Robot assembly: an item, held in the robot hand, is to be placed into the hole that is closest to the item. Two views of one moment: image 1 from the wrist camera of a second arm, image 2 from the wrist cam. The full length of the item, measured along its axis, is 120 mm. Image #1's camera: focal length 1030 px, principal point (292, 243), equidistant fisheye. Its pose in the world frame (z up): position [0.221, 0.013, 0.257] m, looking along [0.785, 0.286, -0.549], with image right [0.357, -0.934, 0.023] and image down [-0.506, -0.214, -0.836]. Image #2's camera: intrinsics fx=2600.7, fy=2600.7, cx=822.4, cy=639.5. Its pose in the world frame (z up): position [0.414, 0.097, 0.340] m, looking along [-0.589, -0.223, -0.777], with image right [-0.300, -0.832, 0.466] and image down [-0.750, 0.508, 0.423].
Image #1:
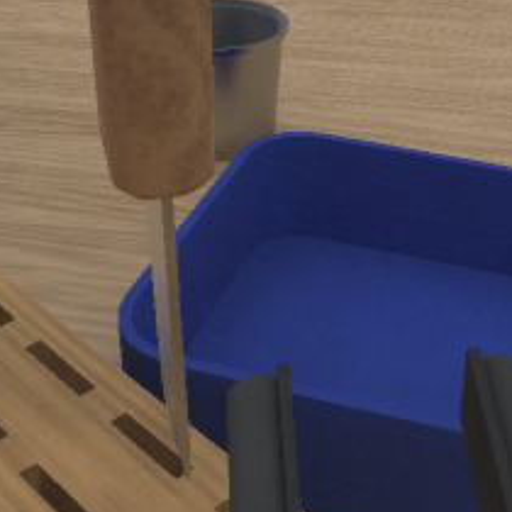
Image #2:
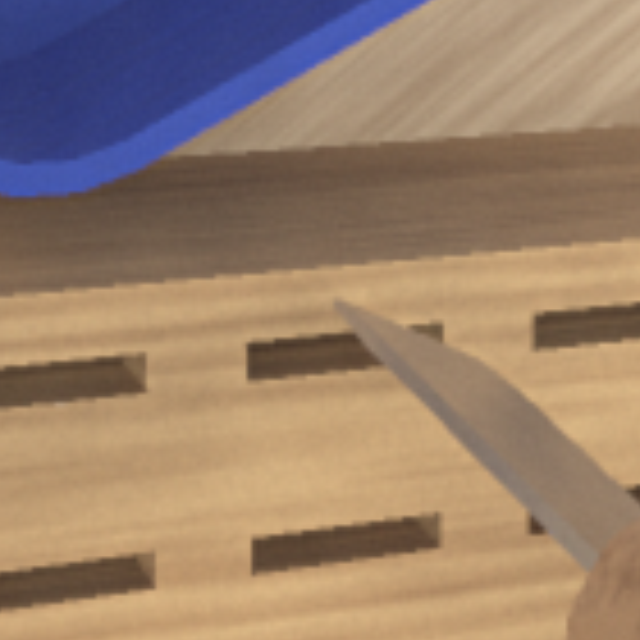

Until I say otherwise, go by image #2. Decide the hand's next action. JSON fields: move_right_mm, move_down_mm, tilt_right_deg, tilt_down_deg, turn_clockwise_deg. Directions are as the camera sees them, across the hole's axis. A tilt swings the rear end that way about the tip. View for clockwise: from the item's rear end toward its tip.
{"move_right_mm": -4.6, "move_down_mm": 1.6, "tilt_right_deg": -2, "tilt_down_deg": -3, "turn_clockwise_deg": -29}
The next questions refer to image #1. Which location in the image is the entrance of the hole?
(150, 444)
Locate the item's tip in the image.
(178, 444)
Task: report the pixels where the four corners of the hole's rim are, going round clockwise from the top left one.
(108, 422), (126, 412), (194, 468), (176, 479)
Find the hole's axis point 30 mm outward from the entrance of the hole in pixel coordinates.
(136, 285)
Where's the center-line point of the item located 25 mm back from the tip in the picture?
(167, 318)
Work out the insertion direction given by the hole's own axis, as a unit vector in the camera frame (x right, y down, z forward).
[-0.02, 0.84, 0.55]
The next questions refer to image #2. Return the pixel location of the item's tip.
(407, 332)
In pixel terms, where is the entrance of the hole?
(346, 351)
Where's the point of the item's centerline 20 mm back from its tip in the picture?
(507, 430)
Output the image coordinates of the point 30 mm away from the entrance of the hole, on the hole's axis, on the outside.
(480, 491)
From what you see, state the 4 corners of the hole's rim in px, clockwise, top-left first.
(245, 342), (443, 322), (442, 361), (246, 382)
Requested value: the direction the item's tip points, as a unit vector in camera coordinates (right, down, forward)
[-0.50, -0.46, 0.74]
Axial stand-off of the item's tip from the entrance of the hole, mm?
2 mm
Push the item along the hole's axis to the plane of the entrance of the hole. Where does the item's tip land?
(398, 323)
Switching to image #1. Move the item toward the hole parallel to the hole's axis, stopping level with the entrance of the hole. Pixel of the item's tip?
(179, 454)
